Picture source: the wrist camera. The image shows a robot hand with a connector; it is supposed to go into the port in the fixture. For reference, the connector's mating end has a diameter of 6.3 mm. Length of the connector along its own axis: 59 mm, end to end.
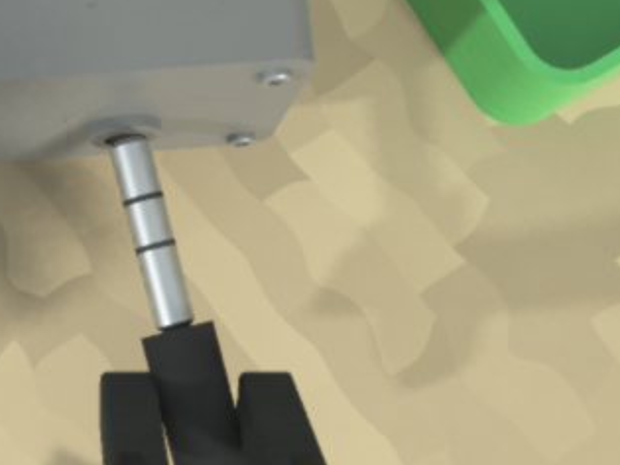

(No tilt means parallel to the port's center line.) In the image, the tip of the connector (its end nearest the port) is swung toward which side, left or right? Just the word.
left

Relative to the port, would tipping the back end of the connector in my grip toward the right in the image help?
No

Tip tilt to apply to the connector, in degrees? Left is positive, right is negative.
-9.5°

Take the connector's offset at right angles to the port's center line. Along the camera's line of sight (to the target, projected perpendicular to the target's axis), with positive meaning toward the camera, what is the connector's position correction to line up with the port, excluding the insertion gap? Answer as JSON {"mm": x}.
{"mm": -5.7}

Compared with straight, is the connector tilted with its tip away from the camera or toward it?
It's tilted with its tip toward the camera.

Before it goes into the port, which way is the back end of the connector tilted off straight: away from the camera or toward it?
The back end is tilted 6.9° away from the camera.

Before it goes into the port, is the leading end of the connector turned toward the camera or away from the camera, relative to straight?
toward
